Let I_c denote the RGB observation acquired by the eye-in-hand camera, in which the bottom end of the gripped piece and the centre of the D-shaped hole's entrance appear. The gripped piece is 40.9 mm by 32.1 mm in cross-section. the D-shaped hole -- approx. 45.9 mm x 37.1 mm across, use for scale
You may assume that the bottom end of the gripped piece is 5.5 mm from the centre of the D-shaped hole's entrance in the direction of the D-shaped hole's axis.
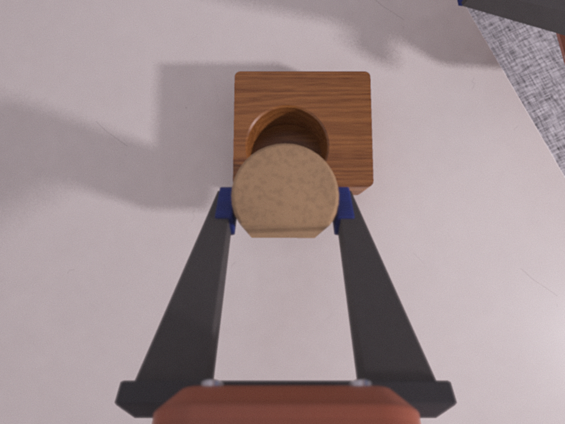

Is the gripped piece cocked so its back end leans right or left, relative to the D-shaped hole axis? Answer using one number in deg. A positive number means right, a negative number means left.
0.7

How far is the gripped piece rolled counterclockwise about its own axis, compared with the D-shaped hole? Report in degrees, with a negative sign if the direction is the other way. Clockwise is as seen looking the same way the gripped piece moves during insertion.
0.0

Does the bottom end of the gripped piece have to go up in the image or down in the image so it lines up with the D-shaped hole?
Up

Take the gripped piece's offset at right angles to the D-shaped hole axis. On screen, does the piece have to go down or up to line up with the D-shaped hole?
Up
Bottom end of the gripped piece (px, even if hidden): [283, 216]
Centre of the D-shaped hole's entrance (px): [287, 145]
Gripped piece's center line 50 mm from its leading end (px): [284, 197]
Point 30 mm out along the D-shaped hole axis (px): [288, 126]
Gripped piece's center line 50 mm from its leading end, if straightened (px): [283, 204]
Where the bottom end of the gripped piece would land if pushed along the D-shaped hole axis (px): [283, 217]
